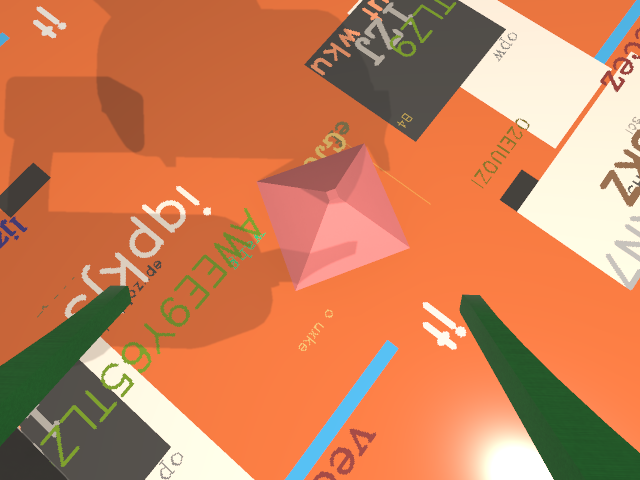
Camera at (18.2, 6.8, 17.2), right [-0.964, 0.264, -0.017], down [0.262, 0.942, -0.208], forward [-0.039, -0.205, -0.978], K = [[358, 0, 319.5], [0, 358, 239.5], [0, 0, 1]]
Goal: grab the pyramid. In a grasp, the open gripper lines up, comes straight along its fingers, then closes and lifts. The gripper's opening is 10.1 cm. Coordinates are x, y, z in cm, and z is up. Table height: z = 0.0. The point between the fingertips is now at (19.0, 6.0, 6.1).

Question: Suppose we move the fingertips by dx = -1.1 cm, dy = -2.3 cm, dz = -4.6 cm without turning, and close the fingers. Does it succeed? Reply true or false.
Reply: false

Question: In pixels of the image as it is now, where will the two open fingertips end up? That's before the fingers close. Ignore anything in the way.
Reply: (201, 243) and (428, 248)

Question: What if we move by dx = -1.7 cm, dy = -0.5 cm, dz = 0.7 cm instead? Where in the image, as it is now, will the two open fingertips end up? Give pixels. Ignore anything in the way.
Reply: (172, 259) and (520, 268)

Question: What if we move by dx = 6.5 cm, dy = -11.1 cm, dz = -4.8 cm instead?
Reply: (17, 116) and (220, 119)

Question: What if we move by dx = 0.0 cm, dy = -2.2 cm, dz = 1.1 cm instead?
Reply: (98, 217) and (448, 225)

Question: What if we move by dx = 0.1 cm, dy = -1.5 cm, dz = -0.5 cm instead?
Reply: (128, 250) and (436, 257)

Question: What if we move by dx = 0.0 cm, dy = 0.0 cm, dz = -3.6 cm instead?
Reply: (177, 298) and (427, 305)

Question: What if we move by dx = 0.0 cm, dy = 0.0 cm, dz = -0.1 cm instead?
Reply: (131, 293) and (459, 302)
